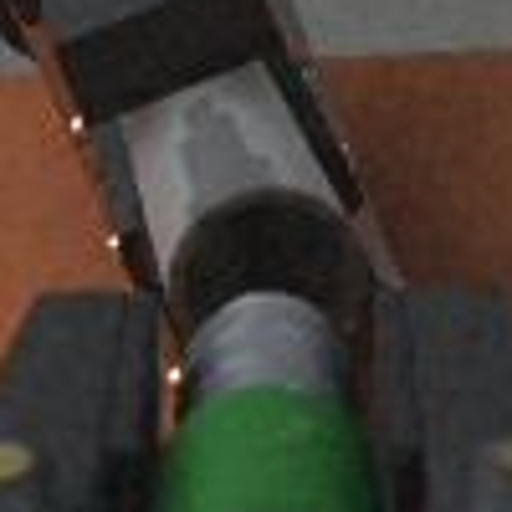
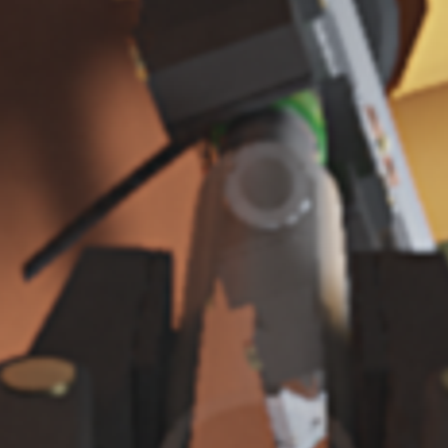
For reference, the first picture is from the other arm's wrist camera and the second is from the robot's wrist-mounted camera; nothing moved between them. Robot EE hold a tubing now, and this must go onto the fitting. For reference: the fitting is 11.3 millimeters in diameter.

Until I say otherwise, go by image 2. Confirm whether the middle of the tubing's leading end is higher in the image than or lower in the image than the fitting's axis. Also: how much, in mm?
0.0 mm
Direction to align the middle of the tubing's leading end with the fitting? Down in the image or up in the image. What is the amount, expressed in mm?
0.0 mm
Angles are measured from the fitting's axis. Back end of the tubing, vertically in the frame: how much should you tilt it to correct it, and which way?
8°, up
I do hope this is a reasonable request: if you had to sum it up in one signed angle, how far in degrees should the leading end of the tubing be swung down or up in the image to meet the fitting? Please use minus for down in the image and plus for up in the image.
-8°
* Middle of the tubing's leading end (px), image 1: (268, 283)
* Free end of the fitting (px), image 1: (268, 356)
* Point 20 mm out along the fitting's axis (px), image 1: (268, 249)
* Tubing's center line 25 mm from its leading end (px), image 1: (229, 186)
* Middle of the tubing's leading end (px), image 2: (266, 211)
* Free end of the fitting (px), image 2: (267, 184)
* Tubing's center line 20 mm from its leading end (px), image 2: (263, 289)
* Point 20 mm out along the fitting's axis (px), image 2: (265, 226)
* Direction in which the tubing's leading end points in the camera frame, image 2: [0.05, -0.41, 0.91]
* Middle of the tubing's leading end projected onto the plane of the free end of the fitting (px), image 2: (267, 184)
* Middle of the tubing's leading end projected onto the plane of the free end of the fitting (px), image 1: (267, 357)
